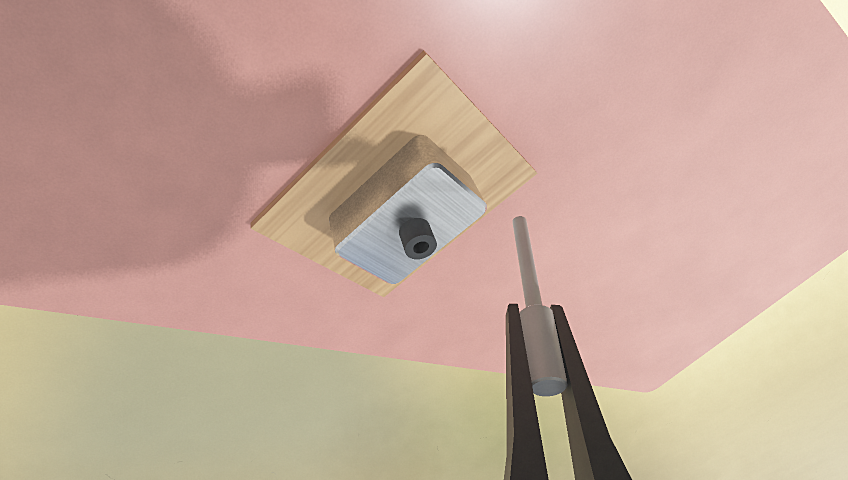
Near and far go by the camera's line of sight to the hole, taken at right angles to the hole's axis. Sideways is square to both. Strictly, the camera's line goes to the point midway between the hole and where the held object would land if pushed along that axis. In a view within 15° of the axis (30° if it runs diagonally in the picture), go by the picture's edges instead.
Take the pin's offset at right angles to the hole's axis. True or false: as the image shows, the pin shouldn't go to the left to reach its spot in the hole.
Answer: False
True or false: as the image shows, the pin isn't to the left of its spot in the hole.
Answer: True
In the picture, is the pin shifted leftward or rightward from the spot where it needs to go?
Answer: It's shifted rightward.
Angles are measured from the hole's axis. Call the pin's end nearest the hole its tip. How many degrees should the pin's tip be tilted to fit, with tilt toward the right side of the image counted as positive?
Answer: -15°
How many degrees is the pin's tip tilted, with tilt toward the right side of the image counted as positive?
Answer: 15°
